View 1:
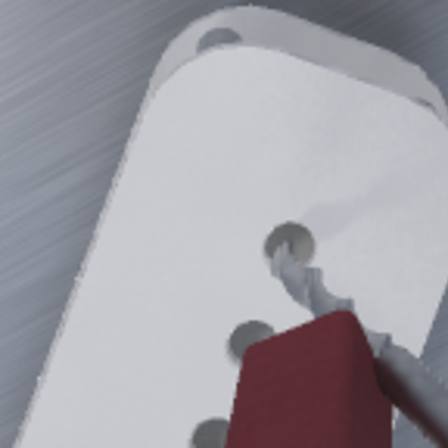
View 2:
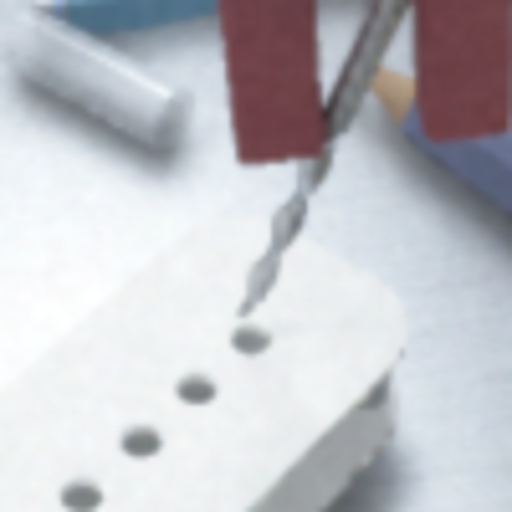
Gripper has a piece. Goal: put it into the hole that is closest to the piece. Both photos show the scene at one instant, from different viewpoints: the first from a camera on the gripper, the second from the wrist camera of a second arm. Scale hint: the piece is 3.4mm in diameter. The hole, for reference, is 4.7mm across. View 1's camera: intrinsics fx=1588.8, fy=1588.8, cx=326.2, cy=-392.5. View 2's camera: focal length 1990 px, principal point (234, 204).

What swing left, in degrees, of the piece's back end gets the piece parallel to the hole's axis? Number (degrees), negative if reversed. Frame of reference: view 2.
18
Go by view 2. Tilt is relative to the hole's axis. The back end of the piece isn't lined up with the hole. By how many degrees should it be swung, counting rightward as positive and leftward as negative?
-18°
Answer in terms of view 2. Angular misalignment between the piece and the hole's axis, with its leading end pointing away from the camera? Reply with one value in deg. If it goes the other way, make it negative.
-1
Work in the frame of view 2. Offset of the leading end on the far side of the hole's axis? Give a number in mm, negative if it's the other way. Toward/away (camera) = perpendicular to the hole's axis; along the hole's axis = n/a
1
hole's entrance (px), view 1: (290, 249)
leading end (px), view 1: (281, 258)
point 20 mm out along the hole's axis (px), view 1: (293, 353)
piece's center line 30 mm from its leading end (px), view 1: (401, 376)
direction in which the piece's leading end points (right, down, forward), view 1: [-0.31, 0.10, 0.94]
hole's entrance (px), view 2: (250, 337)
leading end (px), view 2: (246, 309)
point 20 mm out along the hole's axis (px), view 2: (254, 210)
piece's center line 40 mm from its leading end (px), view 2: (372, 41)
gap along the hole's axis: 4 mm
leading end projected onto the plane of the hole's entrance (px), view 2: (245, 331)
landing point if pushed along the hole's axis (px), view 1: (280, 241)
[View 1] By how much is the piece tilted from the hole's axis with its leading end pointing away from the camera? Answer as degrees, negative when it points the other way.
6
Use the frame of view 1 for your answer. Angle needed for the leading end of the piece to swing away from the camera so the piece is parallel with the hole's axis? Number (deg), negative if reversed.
-6
